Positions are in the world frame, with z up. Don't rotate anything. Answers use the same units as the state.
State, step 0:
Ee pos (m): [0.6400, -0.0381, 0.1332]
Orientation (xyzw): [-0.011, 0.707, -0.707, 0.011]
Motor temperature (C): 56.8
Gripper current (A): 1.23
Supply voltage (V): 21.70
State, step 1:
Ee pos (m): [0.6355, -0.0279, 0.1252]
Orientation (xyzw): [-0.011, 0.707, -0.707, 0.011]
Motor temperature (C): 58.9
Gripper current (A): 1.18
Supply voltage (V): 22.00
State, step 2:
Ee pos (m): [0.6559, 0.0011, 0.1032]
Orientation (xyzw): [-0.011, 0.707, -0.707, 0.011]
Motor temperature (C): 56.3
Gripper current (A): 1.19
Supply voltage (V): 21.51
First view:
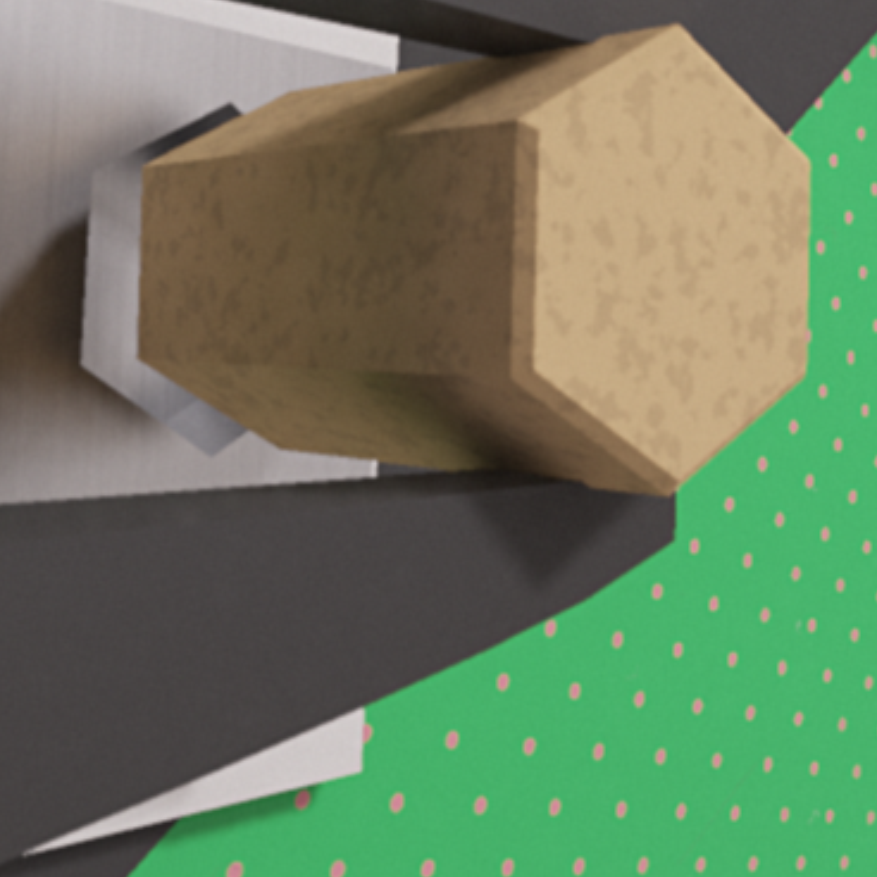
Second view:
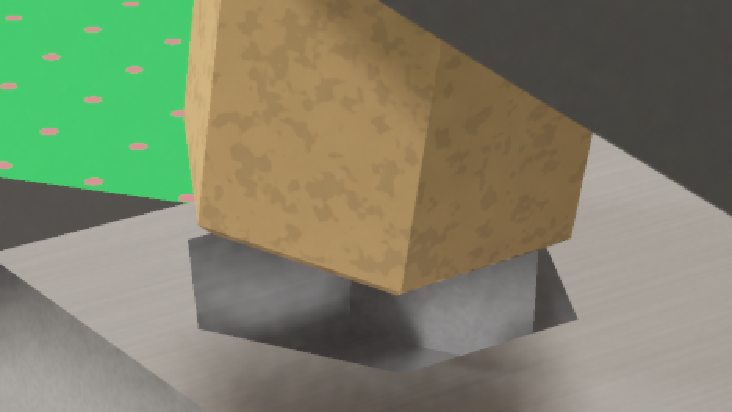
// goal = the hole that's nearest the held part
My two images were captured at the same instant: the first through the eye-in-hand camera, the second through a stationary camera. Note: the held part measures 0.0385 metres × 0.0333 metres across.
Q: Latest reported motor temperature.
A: 56.3 C
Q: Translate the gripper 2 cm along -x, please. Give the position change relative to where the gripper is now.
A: [-0.0200, 0.0000, 0.0000]
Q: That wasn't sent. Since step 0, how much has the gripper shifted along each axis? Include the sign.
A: [0.0159, 0.0392, -0.0300]
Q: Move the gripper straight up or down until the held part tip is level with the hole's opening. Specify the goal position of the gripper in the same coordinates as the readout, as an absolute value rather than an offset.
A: [0.6559, 0.0011, 0.0937]
